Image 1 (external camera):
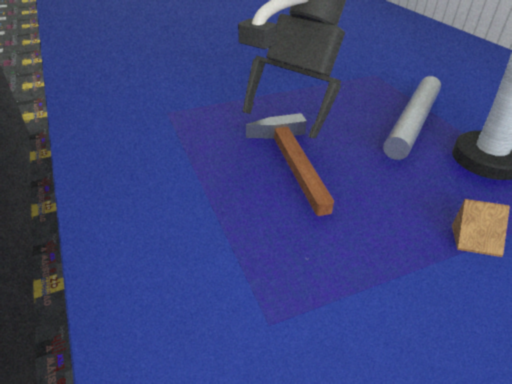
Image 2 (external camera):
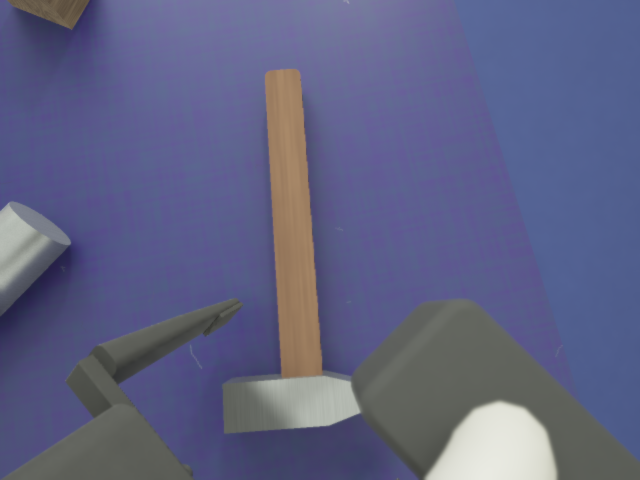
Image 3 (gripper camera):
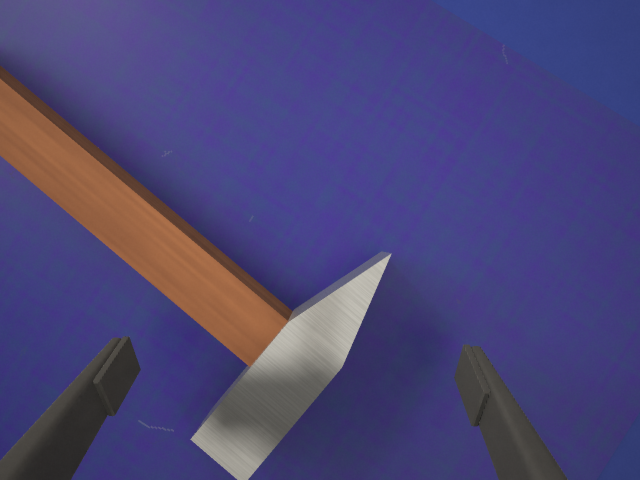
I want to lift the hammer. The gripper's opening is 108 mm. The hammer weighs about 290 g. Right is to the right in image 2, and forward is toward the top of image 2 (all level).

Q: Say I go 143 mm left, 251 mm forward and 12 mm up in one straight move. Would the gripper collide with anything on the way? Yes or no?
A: Yes
